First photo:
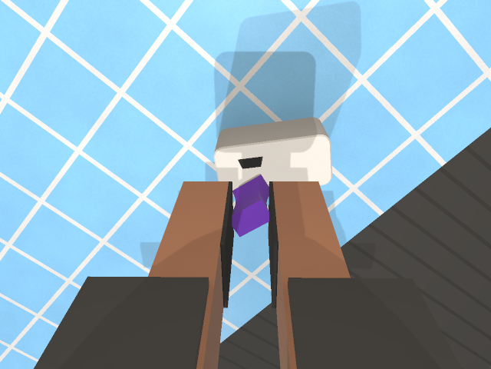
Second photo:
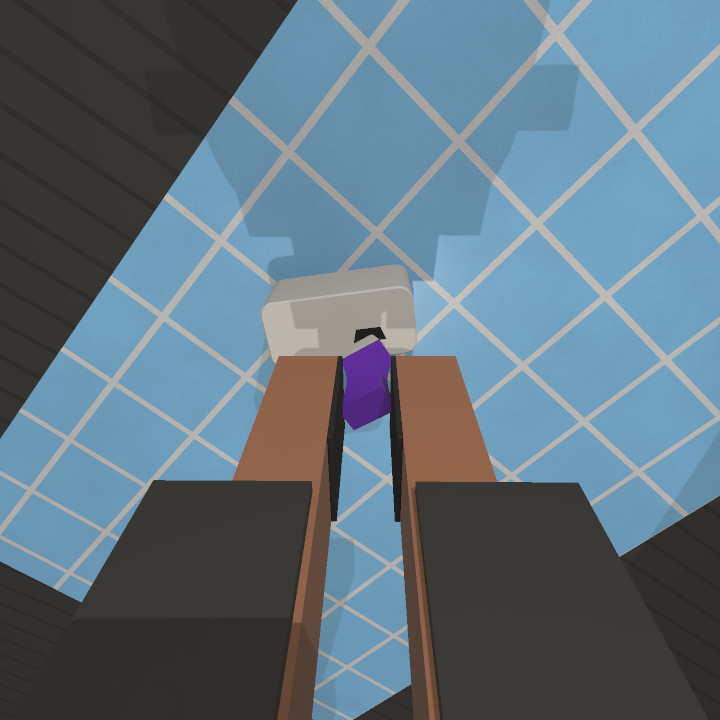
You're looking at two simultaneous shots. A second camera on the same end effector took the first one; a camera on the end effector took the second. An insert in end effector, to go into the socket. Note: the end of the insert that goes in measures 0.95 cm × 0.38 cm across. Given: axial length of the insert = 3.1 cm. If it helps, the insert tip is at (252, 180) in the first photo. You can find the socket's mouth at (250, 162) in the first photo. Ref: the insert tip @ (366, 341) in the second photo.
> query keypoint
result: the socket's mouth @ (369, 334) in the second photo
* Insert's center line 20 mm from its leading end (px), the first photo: (251, 203)

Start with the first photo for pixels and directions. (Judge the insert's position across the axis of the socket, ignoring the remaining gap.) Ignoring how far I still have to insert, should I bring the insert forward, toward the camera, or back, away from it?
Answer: I should bring it forward.
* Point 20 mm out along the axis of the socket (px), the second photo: (368, 364)
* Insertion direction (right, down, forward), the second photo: [0.02, -0.45, 0.89]

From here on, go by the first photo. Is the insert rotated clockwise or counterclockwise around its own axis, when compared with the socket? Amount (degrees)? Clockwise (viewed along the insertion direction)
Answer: 24° counterclockwise

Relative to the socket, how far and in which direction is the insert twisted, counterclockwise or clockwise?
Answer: It's twisted 24° counterclockwise.

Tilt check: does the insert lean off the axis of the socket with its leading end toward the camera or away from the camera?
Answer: Away

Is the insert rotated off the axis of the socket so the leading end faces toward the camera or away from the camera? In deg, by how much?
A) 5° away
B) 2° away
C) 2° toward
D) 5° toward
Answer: A

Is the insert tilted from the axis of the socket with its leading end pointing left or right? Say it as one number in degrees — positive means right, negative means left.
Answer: 1
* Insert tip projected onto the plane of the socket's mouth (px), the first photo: (252, 169)
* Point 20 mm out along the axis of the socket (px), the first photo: (250, 185)
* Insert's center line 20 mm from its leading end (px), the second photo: (367, 381)
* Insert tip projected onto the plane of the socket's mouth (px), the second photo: (367, 326)

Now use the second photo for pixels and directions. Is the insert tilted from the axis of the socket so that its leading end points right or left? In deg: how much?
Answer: 1° left
